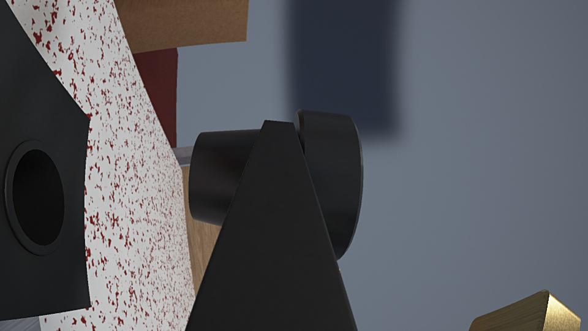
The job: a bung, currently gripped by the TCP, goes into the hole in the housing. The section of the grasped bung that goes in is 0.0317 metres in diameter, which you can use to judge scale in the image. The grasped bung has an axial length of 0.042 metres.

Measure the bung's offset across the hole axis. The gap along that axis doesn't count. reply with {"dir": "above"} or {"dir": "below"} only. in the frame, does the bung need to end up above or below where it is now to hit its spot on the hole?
{"dir": "below"}
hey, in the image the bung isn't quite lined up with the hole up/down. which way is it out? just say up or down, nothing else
up
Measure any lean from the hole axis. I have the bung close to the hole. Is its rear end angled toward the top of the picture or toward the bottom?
Bottom
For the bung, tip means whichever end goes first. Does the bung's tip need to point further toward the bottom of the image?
Yes
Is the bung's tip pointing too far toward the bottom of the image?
No
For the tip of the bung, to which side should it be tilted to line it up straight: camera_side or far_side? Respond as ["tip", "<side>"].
["tip", "camera_side"]
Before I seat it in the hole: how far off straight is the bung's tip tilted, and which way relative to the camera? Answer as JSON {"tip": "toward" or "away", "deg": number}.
{"tip": "away", "deg": 6.6}
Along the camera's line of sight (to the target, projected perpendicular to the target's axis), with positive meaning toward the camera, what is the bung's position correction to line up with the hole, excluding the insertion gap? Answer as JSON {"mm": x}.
{"mm": -1.0}
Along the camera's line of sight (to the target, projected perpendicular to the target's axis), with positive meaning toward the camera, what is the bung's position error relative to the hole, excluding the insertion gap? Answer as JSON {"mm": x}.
{"mm": 1.0}
